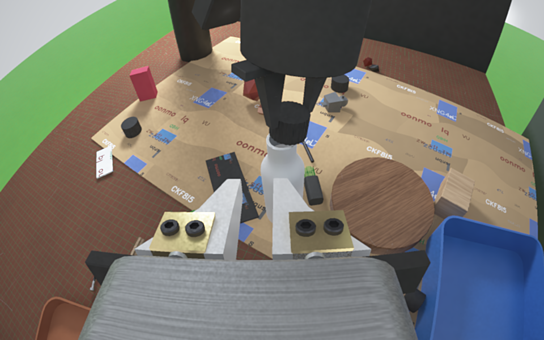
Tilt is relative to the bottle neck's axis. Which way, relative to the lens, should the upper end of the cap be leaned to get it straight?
Toward the lens

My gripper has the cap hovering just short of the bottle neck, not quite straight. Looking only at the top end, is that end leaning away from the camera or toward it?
Away from the camera.

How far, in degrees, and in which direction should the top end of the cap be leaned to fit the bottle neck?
7° to the left

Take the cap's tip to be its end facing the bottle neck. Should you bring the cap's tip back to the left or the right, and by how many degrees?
The right, 7°

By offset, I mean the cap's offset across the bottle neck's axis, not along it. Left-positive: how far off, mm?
-5 mm
